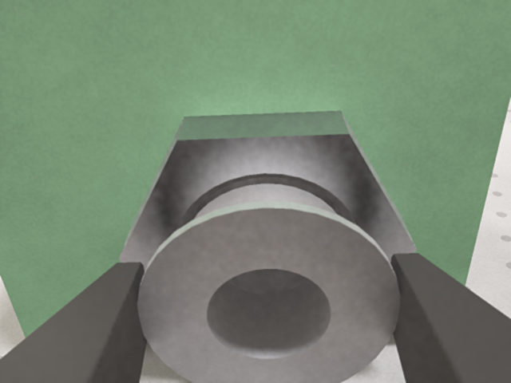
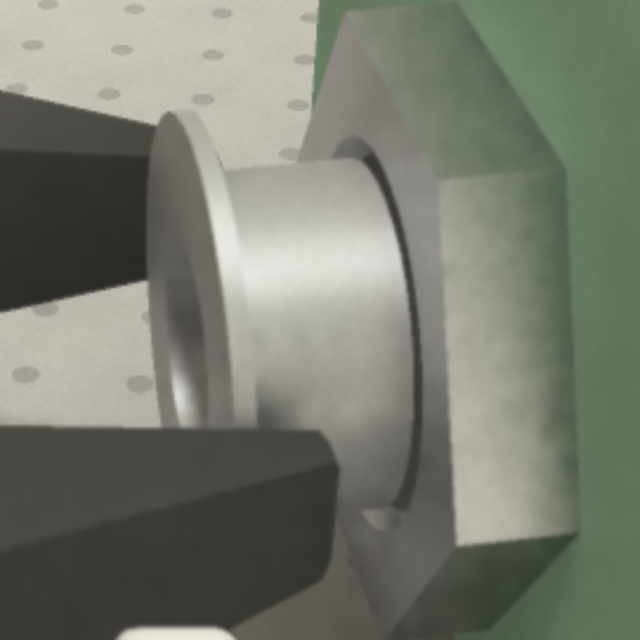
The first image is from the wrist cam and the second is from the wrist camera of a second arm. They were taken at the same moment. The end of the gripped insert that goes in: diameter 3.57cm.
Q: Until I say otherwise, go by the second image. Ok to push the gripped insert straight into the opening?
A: Yes. It's lined up and straight, so guide it straight in.
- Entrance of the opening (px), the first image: (267, 254)
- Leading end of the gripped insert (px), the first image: (266, 254)
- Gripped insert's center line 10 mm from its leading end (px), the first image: (267, 286)
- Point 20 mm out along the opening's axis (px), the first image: (269, 323)
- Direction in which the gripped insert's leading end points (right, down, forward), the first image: [0.00, -0.52, 0.85]
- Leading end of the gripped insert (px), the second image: (362, 334)
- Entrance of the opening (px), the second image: (364, 335)
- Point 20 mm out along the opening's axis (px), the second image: (170, 354)
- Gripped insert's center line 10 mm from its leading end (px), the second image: (266, 344)
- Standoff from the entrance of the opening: 0.2 mm
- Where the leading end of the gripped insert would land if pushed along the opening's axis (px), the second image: (364, 334)
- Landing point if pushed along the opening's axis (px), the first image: (266, 254)
